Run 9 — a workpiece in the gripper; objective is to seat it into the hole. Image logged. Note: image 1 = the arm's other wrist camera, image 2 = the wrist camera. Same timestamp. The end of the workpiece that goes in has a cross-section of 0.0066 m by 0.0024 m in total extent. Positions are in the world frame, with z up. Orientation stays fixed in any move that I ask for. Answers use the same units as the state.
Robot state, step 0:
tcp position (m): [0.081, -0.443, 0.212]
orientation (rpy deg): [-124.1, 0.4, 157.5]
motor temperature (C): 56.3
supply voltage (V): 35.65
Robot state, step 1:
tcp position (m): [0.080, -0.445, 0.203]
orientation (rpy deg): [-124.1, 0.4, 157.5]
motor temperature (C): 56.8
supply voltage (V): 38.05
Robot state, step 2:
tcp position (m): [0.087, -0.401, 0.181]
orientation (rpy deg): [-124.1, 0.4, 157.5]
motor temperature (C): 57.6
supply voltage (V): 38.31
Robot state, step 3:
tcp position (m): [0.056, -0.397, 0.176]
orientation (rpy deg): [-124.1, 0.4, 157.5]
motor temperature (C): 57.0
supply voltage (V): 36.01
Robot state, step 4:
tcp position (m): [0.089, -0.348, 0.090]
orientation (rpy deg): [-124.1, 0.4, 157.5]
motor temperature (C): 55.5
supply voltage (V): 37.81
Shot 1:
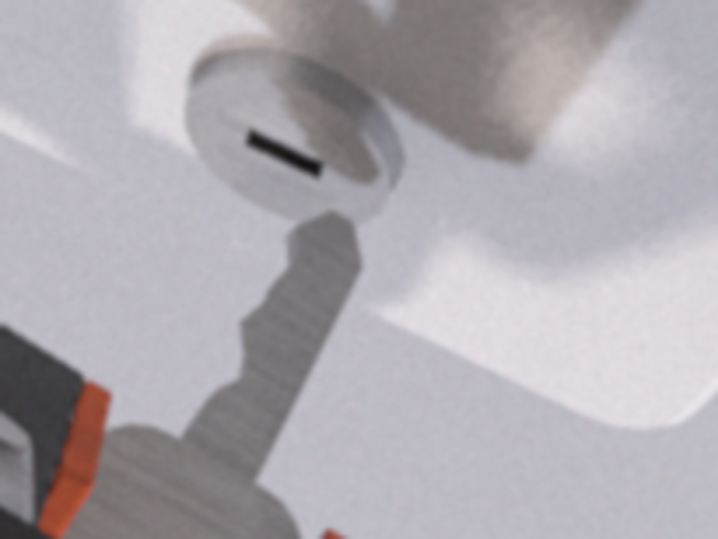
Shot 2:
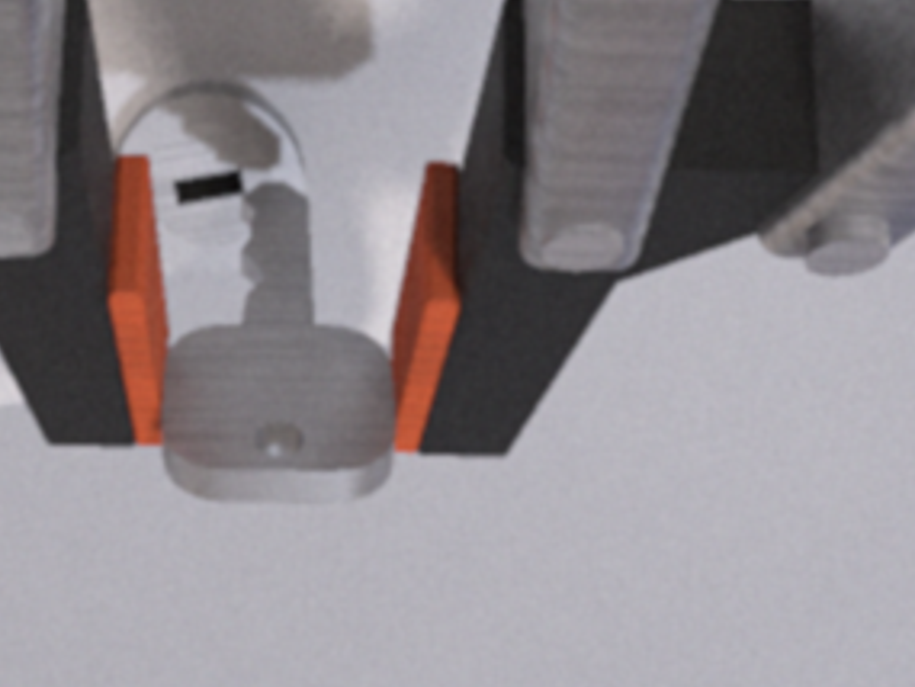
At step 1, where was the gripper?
[0.080, -0.445, 0.203]

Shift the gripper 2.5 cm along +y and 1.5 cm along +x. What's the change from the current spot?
[0.015, 0.025, 0.000]

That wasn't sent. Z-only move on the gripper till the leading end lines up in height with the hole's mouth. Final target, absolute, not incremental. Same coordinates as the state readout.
[0.089, -0.348, 0.086]
